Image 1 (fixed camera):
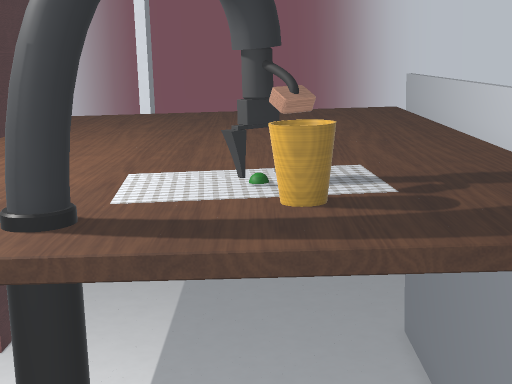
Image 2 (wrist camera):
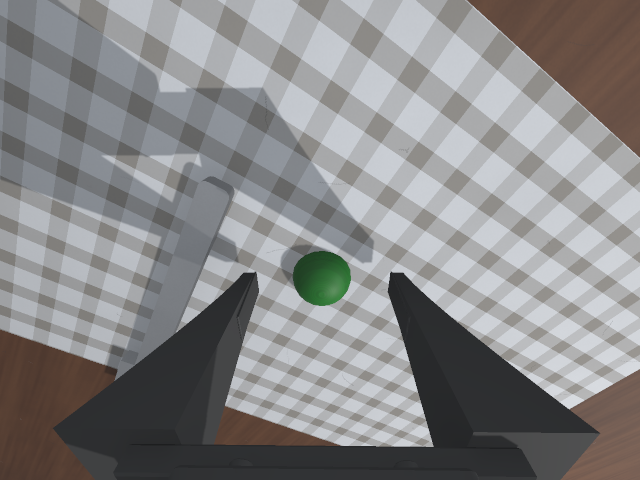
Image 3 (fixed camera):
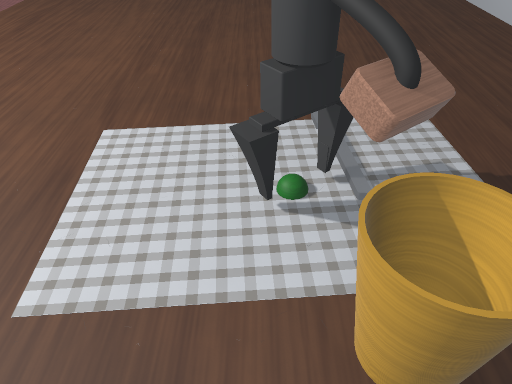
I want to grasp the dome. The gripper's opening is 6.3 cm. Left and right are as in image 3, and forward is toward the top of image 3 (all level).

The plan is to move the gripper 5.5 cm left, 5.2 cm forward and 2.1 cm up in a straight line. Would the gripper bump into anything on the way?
No.
